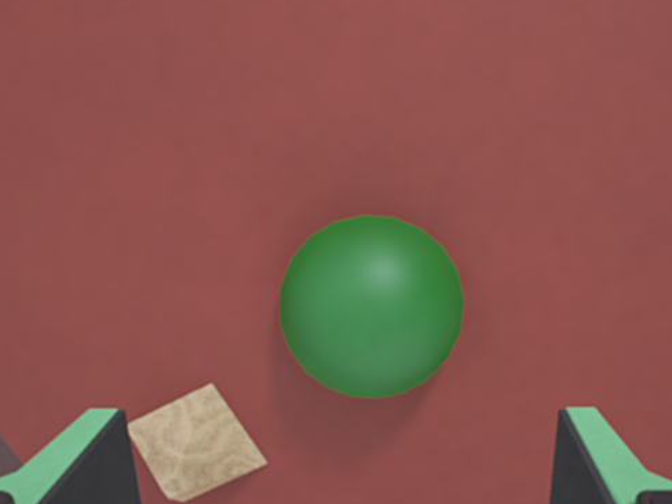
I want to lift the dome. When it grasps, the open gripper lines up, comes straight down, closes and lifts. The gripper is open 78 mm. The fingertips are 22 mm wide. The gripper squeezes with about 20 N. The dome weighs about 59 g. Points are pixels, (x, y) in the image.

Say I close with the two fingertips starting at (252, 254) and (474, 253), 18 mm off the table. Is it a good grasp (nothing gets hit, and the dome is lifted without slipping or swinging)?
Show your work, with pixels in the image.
Way in: clear.
The fingers overlap it by 15 mm from their tips.
They meet a corner or a slope.
That's too steep for friction to hold.
Answer: No.
